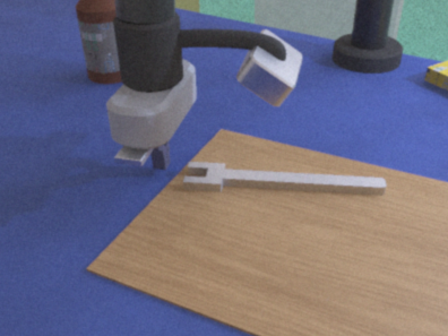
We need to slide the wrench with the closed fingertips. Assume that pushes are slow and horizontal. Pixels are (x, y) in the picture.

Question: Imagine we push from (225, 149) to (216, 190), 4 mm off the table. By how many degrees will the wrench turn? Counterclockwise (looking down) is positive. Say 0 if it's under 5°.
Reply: 24
